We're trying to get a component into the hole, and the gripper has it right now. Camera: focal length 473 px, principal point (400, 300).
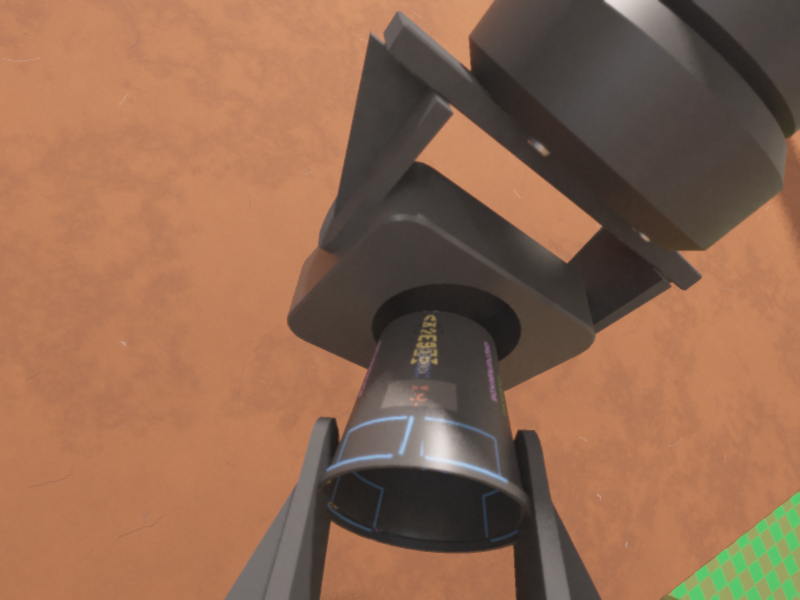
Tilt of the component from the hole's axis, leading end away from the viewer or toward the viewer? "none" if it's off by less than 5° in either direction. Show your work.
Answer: If it were straight, the component would be seen about 55° from end-on
It's seen about 52° from end-on
Its rear end leans 55 - 52 = 3° toward the viewer, so its leading end points away from the viewer
=> none
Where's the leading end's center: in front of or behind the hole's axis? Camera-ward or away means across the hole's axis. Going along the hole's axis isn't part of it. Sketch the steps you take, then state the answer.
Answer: Leading end at (436, 350), hole at (445, 333)
Gap along the axis ≈ 1.9 mm
Pushed straight in, it lands at (436, 345)
Its miss has a component of 11.4 px away from the viewer
Scale that way ≈ 2.22 px/mm
Offset = 11.4 / 2.22 = 5.1 mm
=> behind
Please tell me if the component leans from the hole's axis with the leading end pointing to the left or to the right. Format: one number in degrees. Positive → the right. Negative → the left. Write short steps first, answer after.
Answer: Leading end at (436, 350)
30 mm back along its center line: (426, 456)
If it were straight, that would be at (432, 460)
The difference has a component of 6.0 px to the left
At about 4.45 px/mm, that's 6.0 / 4.45 = 1.3 mm
Its rear end leans asin(1.3 / 30) = 2° that way, so its leading end points to the right
=> 2
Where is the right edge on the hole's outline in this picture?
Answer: (520, 336)
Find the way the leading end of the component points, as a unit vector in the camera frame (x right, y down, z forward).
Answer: [0.13, -0.71, 0.69]
